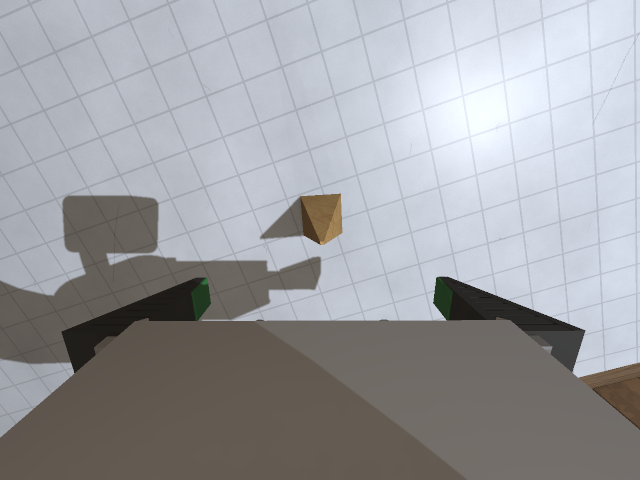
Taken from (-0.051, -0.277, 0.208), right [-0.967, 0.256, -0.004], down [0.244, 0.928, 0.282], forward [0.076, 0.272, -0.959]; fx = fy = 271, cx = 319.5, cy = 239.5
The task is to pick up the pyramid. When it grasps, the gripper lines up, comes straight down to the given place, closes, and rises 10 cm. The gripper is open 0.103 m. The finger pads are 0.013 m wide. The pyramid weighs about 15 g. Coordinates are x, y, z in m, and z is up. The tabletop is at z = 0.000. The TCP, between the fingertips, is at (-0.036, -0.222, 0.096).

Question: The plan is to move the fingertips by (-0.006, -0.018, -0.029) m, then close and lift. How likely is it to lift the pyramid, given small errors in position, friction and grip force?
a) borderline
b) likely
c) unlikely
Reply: b

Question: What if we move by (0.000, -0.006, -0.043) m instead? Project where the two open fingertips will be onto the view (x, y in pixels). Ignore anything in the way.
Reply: (233, 248) and (404, 248)

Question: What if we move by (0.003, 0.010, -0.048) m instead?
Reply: (239, 271) and (401, 270)

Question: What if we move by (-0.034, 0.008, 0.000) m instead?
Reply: (284, 289) and (510, 289)

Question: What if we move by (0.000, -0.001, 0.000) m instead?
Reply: (208, 289) and (434, 288)

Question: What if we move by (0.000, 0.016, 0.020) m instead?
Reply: (204, 348) and (459, 347)

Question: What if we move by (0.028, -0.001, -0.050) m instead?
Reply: (198, 263) and (359, 262)

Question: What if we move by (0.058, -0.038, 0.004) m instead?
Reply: (43, 249) and (287, 248)

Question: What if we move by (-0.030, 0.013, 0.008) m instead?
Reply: (276, 309) and (514, 308)
